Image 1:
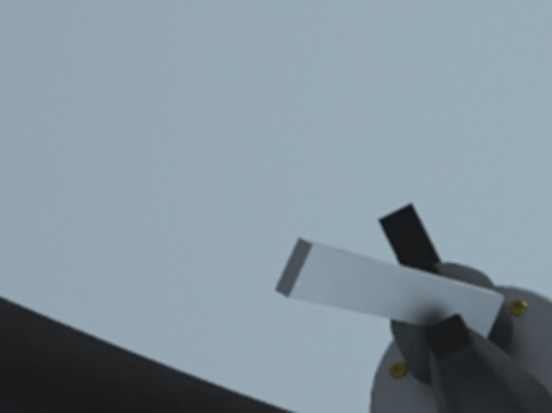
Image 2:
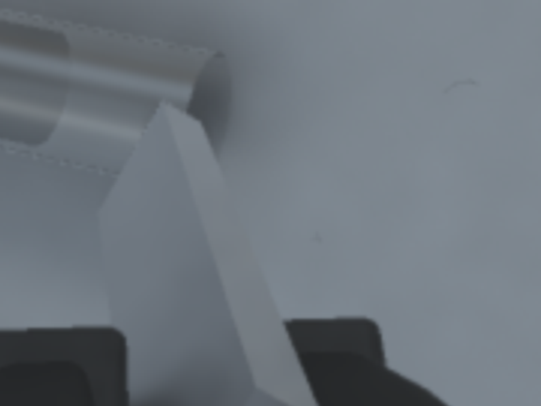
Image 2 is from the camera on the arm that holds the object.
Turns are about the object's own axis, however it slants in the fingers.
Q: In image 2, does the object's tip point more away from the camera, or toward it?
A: away

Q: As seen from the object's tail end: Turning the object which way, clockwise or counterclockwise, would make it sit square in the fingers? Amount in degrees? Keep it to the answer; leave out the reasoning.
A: counterclockwise, 31°
